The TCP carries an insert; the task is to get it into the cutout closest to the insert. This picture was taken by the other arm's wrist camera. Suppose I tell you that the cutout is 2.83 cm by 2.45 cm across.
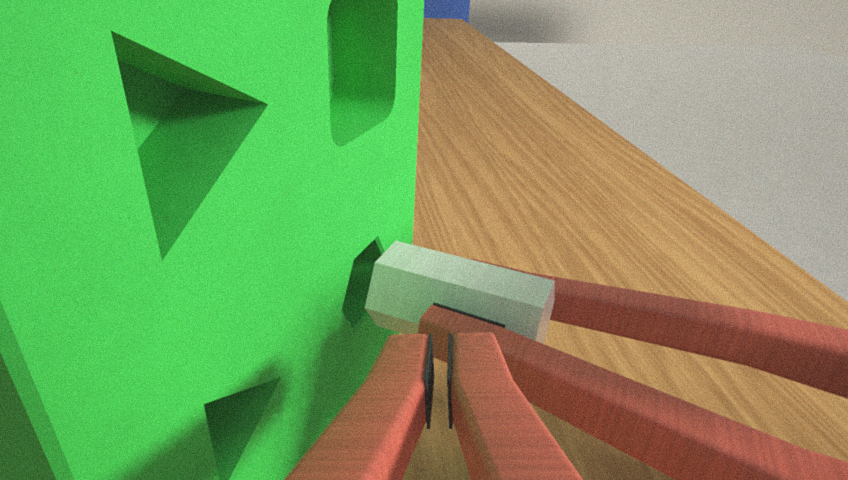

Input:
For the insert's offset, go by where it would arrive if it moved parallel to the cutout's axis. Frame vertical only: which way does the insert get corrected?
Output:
Toward the bottom
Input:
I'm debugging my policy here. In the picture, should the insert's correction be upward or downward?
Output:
Downward
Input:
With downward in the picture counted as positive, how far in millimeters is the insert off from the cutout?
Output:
-1.8 mm
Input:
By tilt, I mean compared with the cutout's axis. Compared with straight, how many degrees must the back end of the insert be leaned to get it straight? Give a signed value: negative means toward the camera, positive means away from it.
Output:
+2°
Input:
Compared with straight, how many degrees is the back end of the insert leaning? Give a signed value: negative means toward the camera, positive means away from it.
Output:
-2°
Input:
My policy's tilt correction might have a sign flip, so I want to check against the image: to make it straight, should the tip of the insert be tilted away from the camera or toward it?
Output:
The tip should be tilted toward the camera.
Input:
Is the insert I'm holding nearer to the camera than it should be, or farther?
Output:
It's nearer than it should be.
